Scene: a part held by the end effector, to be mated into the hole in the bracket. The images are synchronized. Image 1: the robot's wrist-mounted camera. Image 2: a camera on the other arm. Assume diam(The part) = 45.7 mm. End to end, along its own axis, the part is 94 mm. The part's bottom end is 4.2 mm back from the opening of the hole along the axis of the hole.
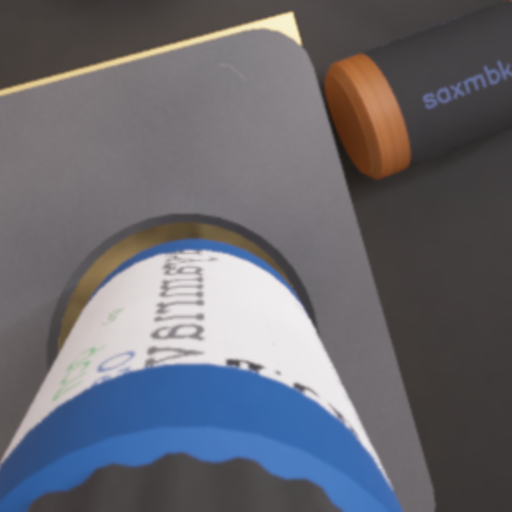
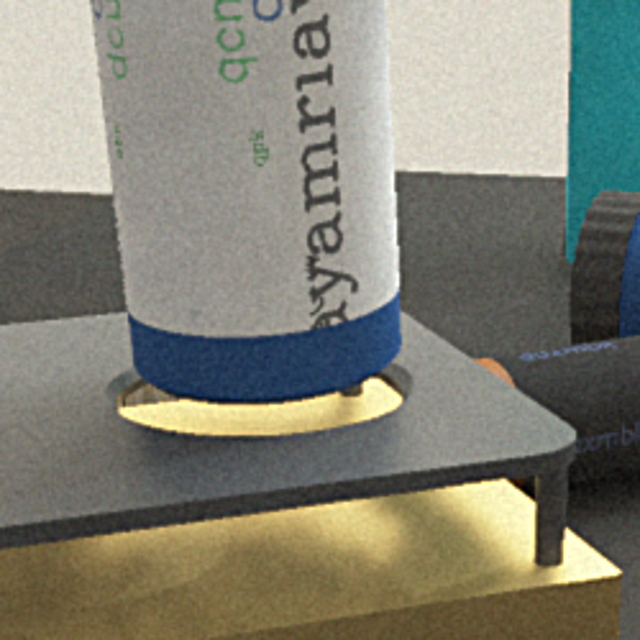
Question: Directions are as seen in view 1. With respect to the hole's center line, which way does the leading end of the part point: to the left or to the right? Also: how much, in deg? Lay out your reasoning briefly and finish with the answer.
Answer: Leading end at [194, 358]
50 mm back along its center line: [191, 504]
If it were straight, that would be at [209, 483]
The difference has a component of 20.2 px to the left
At about 8.23 px/mm, that's 20.2 / 8.23 = 2.5 mm
Its back end leans asin(2.5 / 50) = 3° that way, so its leading end points to the right
So: Right, 3 deg
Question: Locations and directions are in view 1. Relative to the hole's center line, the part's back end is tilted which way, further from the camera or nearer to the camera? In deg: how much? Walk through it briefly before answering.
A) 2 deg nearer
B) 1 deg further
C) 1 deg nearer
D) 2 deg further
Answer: If it were straight, the part would be seen about 17° from end-on
It's seen about 19° from end-on
Its back end leans 19 - 17 = 2° further from the camera, so its leading end points nearer to the camera
So: D
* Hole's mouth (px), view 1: [184, 351]
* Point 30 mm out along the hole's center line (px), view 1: [189, 408]
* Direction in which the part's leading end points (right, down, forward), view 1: [-0.02, 0.02, 1.00]
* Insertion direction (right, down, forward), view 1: [-0.07, 0.07, 1.00]
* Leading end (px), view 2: [268, 362]
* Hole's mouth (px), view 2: [259, 386]
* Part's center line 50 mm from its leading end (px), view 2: [243, 61]
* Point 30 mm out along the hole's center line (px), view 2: [253, 210]
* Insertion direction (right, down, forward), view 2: [0.02, 0.91, 0.41]
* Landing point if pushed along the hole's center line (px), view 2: [269, 385]
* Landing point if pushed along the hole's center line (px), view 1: [193, 351]
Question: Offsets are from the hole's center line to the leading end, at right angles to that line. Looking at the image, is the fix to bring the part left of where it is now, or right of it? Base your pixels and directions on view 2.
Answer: The fix is to bring it left.
